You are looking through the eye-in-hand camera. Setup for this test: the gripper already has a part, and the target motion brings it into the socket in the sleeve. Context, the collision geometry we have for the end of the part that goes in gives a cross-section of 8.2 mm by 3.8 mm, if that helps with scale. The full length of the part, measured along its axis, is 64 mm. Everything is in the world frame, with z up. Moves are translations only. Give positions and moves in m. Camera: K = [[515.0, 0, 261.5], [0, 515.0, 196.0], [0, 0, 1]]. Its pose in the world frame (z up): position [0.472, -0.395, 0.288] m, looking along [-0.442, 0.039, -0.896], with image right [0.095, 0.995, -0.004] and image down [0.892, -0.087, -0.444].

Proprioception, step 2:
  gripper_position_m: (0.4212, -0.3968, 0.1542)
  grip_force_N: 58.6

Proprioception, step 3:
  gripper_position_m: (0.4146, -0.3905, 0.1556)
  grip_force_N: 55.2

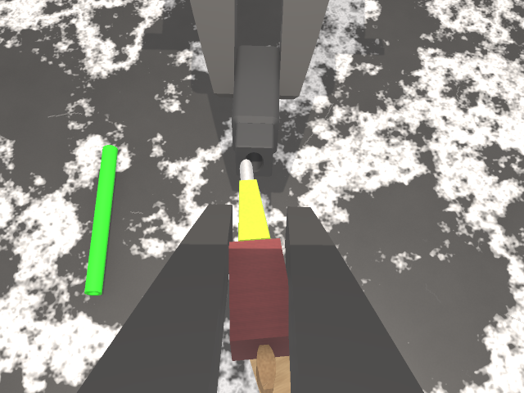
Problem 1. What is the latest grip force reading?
55.2 N
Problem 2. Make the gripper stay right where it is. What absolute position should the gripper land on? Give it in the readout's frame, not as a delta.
(0.4146, -0.3905, 0.1556)
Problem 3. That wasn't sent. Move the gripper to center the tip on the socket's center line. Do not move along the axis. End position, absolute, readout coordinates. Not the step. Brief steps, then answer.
Now at (0.4146, -0.3905, 0.1556)
Move by (0.0003, 0.0023, -0.0001)
x: 0.4146 + 0.0003 = 0.4149
y: -0.3905 + 0.0023 = -0.3882
z: 0.1556 - 0.0001 = 0.1555
Answer: (0.4149, -0.3882, 0.1555)
